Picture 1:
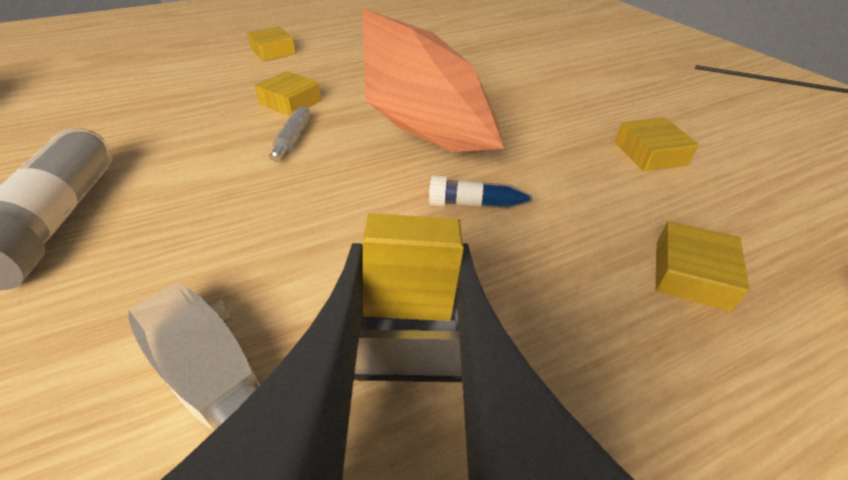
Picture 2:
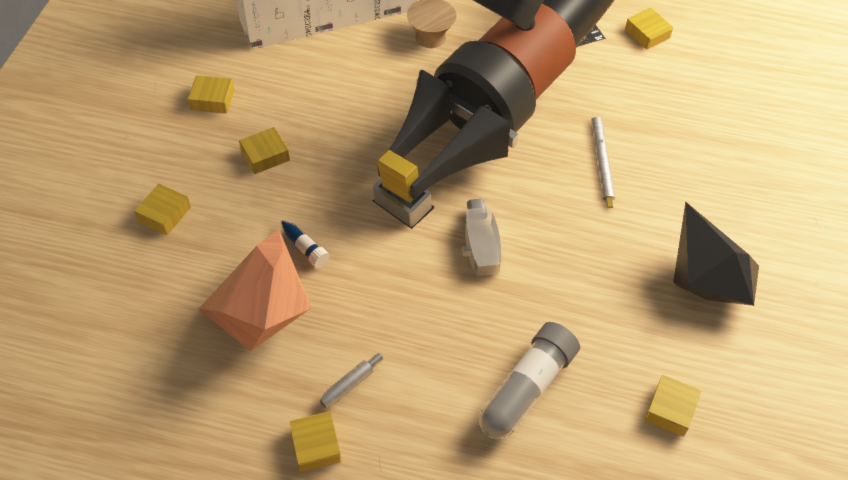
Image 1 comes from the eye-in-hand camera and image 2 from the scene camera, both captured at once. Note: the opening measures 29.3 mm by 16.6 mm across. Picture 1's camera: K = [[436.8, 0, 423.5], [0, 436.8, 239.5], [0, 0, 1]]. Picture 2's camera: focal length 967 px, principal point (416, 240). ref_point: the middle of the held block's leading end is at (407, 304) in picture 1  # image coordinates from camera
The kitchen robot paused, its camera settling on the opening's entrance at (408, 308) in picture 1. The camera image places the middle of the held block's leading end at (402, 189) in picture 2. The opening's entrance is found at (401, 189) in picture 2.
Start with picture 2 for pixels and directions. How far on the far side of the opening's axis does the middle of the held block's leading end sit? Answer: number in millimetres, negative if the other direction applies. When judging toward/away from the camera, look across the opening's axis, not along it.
-0.5
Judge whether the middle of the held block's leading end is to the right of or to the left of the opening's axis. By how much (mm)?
0.1 mm right
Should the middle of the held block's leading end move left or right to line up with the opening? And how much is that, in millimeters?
0.1 mm left
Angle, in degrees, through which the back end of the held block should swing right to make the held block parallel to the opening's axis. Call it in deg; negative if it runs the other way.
4
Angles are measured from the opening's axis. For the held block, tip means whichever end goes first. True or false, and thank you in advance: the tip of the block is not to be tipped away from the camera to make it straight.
False
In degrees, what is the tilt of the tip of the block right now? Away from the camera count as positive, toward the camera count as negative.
-3°
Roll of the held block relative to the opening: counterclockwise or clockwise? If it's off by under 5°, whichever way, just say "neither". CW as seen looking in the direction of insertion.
neither
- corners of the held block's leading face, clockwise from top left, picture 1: (369, 289), (445, 294), (447, 320), (366, 316)
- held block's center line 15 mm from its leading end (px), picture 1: (410, 266)
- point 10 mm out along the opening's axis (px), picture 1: (408, 284)
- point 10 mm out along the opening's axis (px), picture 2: (401, 181)
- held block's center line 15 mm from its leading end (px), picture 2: (399, 175)
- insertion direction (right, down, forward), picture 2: [0.04, 0.52, 0.85]
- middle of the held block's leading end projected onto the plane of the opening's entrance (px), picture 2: (402, 190)
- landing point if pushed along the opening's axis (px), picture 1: (407, 307)
